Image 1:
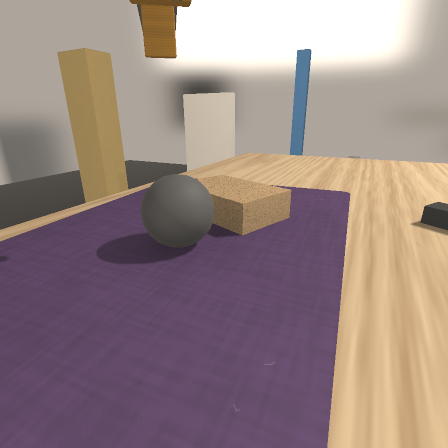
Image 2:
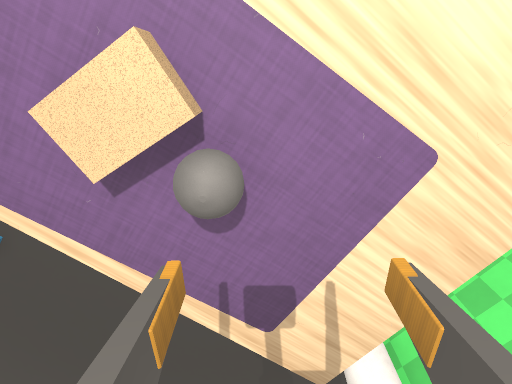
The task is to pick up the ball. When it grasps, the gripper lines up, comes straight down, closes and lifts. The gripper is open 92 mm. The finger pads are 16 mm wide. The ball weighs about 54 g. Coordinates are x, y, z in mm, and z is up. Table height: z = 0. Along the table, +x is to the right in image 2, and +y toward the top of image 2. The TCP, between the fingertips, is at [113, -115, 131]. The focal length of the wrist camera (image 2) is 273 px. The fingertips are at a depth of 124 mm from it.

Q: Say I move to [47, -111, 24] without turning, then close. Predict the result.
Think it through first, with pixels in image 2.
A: Open fingertips: [135, 182] and [249, 180]
Their height above the table: 24 mm
Way in: clear.
The fingers overlap it by 31 mm from their tips.
Width at the pads: 55 mm
Once gripped, the pads press on it head-on.
Weight: about 54 g
Center of mass: [209, 184], 1 mm horizontally from the middle of where it's gripped
The pads can hold that.
Answer: It's held firmly, and lifts cleanly.
